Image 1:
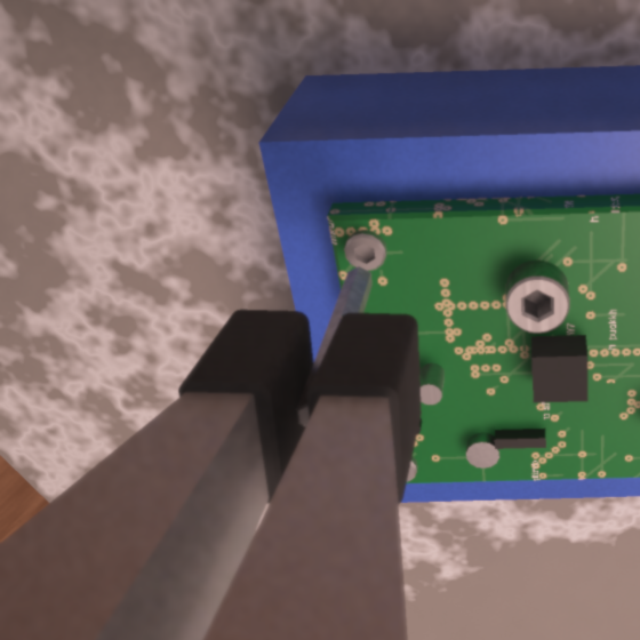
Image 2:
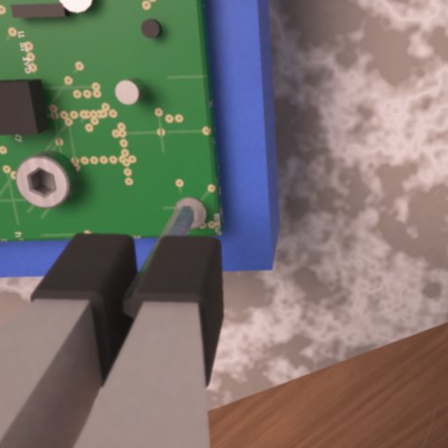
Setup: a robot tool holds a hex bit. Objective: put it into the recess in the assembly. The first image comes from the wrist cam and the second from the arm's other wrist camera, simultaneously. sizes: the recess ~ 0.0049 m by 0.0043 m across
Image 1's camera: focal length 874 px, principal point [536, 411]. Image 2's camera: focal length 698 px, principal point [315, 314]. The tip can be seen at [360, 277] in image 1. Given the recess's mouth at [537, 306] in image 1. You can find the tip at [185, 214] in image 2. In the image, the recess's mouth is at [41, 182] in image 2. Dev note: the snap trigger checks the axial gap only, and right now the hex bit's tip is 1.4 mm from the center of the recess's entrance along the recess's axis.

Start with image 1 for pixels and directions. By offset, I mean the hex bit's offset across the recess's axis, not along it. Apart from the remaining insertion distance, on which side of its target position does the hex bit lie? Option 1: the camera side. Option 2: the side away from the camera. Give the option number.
1

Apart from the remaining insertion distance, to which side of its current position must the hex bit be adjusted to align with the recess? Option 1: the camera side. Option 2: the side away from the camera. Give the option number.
2

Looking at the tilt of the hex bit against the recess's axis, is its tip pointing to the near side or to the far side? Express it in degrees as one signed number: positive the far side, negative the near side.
4

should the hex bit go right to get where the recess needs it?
yes

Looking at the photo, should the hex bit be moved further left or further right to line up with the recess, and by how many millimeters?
Further right, 27.8 mm
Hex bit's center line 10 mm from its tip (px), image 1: [350, 306]
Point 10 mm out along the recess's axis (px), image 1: [538, 339]
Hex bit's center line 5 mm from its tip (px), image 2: [180, 223]
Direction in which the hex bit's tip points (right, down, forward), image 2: [0.02, -0.47, 0.88]
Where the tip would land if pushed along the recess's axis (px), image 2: [186, 212]
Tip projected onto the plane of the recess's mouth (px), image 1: [361, 273]

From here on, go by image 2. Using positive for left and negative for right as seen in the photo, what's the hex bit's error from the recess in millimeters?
-27.2 mm
